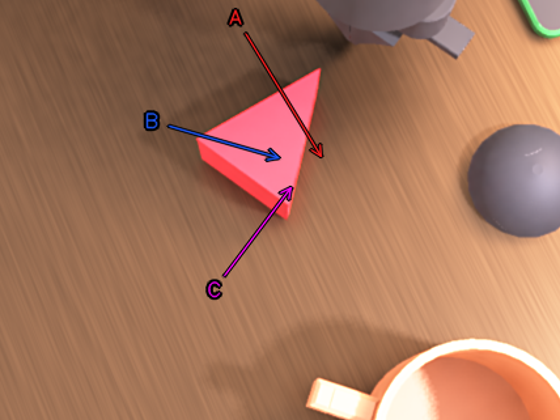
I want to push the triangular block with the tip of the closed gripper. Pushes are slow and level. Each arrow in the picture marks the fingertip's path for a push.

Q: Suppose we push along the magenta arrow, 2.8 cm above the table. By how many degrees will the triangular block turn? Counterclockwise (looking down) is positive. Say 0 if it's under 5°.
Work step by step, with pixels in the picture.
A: The push goes from (224, 275) to (290, 187).
In the picture, it goes mostly up.
The center of mass is at (268, 147).
The push's line passes right of the center of mass.
Pushing up, right of the center of mass, turns it counterclockwise.
Answer: 30
